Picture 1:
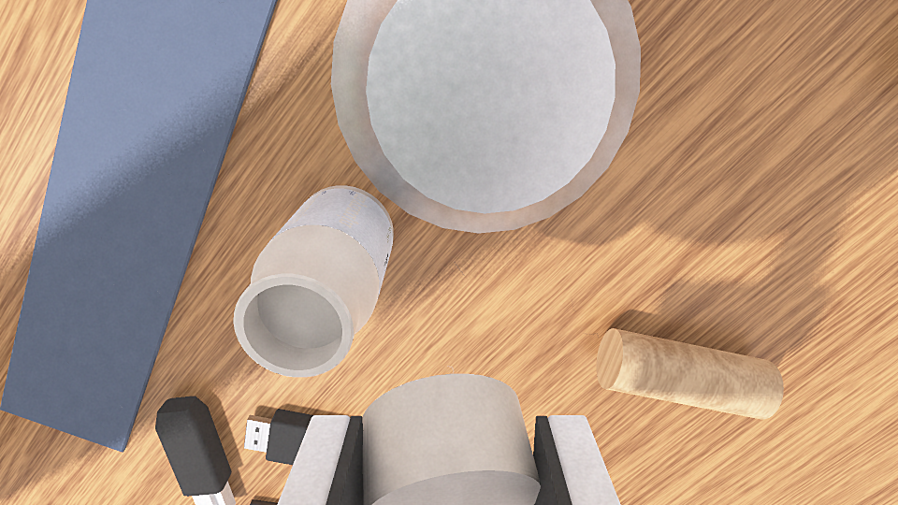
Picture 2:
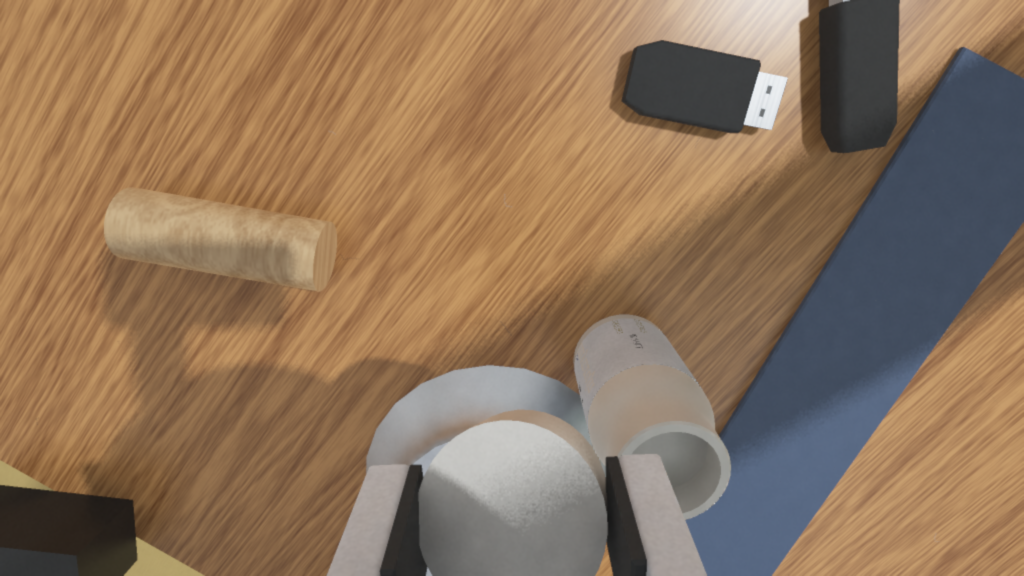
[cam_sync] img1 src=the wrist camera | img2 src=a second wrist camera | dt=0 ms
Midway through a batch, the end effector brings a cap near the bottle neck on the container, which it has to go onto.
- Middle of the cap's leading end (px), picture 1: x=441, y=415
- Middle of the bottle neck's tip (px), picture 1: x=293, y=329
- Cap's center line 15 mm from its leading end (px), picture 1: x=452, y=493
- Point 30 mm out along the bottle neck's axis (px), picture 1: x=243, y=421
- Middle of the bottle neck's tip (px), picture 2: x=672, y=474
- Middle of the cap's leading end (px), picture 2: x=525, y=492
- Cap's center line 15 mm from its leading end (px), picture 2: x=511, y=515
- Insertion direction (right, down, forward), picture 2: [0.00, -0.29, 0.96]
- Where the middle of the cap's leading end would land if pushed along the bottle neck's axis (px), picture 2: x=524, y=443
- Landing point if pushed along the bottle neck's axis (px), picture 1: x=442, y=365
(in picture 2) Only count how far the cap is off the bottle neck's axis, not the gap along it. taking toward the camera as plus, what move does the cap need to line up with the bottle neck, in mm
-15.9 mm
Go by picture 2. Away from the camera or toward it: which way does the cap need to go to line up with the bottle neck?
away
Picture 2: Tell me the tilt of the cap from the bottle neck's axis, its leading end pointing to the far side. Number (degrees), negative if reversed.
25
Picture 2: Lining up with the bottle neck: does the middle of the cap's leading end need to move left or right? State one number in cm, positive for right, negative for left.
3.02
